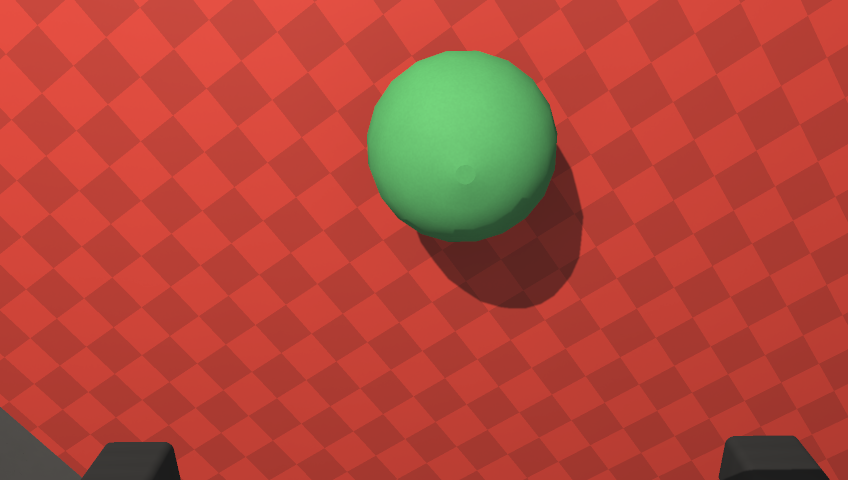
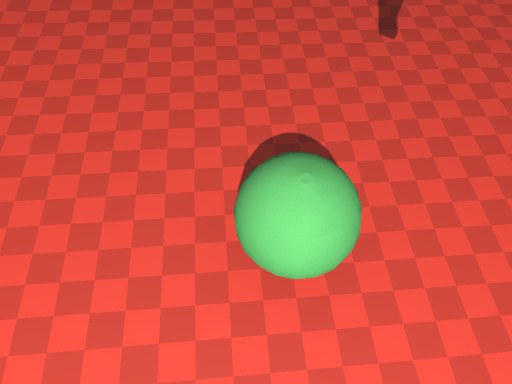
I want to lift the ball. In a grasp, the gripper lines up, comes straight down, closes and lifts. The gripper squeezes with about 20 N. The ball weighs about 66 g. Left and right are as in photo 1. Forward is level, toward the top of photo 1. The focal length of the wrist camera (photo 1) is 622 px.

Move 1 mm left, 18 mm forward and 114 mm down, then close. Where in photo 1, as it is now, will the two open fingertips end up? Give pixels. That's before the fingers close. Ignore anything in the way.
(308, 154) and (569, 147)

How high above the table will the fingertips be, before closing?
37 mm

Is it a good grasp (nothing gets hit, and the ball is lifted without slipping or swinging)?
Yes
